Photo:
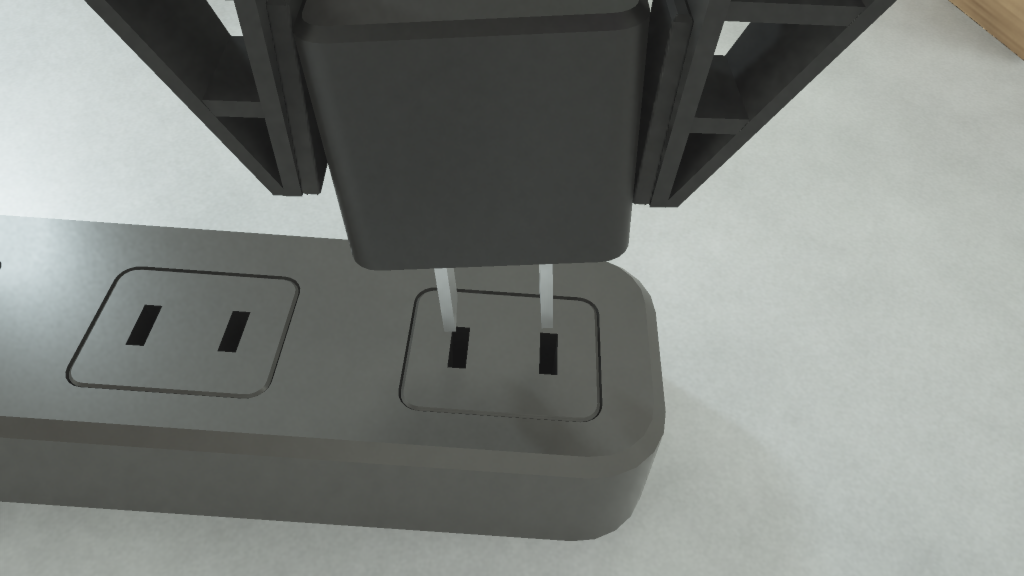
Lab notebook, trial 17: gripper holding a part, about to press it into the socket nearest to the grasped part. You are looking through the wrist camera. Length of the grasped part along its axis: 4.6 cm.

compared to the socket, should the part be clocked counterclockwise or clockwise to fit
clockwise

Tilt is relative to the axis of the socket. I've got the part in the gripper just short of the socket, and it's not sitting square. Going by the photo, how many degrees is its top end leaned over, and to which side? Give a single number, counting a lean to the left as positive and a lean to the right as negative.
5°

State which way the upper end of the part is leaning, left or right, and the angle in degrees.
Left, 5 degrees

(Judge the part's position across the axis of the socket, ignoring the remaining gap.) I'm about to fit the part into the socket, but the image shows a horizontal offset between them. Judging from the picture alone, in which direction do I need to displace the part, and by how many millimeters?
Right, 1.0 mm.

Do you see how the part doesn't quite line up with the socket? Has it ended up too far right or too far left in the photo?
It's ended up too far left.
